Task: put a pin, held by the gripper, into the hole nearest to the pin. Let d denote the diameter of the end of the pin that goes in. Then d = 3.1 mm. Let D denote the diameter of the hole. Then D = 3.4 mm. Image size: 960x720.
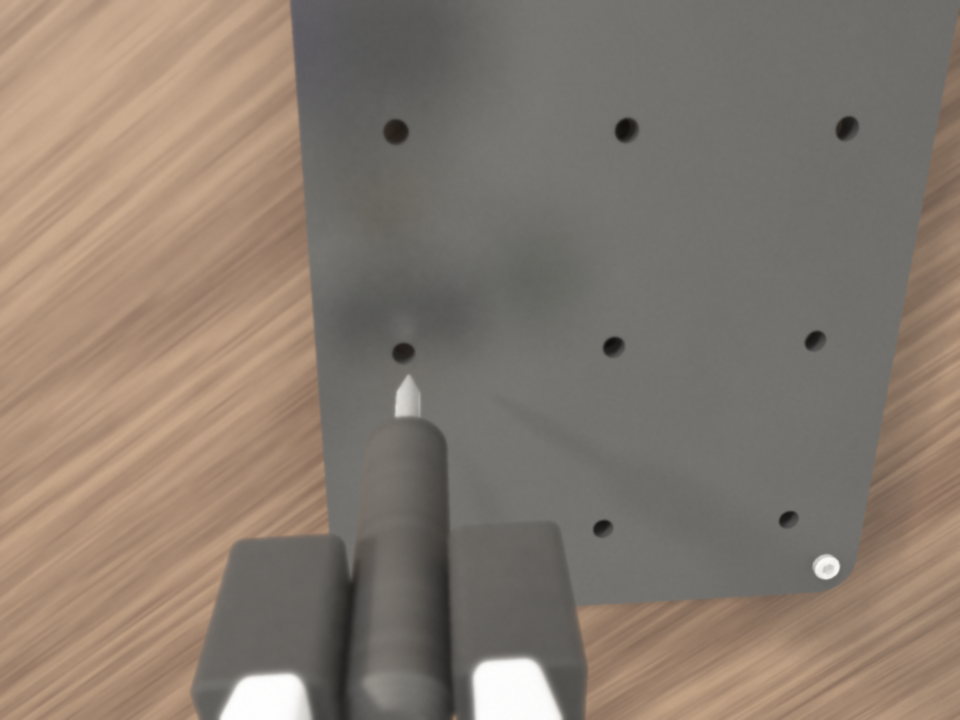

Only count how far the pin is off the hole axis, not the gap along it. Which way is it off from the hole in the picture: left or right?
Right
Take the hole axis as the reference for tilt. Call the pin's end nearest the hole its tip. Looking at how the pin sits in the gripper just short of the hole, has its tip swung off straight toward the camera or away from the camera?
Its tip has swung 11° toward the camera.
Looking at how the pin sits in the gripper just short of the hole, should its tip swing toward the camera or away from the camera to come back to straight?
Its tip should swing 11° away from the camera.
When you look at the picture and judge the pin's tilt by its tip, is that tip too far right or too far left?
The tip is too far right.
